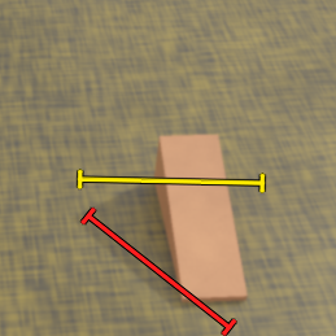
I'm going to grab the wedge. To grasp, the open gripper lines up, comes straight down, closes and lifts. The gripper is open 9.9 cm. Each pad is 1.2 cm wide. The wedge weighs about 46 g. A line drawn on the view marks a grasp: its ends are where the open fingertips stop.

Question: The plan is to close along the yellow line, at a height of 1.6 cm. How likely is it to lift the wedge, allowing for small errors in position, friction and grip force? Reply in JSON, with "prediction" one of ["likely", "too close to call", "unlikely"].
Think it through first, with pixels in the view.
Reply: Open fingertips: (80, 179) and (262, 183)
Way in: clear.
The fingers overlap it by 1.0 cm from their tips.
Width at the pads: 3.3 cm
Once gripped, the pads press on it about 10° from head-on.
Weight: about 46 g
Center of mass: (195, 204), 1.3 cm horizontally from the middle of where it's gripped
The pads can hold that.
Answer: {"prediction": "likely"}
